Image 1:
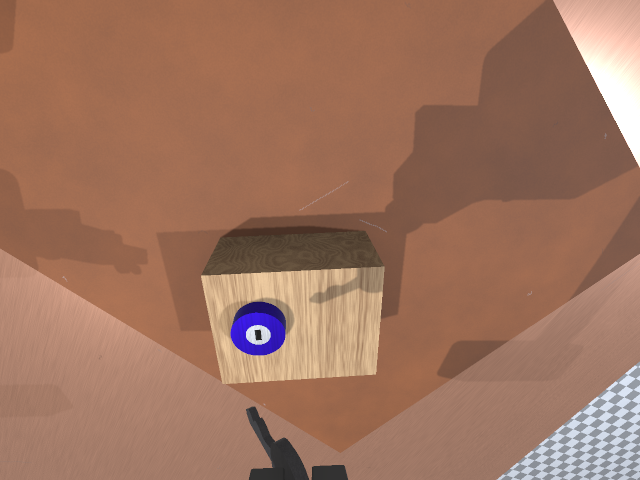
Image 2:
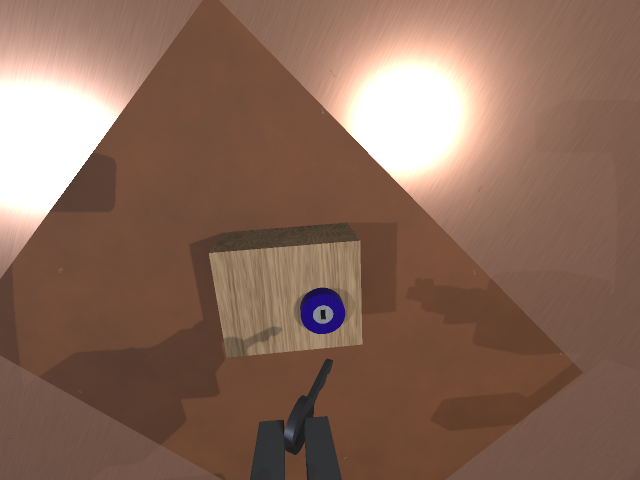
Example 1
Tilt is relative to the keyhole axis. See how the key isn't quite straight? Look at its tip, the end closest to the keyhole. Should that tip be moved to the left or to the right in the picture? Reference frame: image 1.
Right

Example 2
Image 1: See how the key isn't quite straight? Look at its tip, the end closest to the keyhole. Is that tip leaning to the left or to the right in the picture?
Left

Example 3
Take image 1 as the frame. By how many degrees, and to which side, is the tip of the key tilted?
26° to the left

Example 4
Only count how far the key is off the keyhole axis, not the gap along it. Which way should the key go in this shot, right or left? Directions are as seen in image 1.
It should go left.

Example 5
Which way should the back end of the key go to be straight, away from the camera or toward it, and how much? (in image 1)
Away from the camera, 18 degrees.
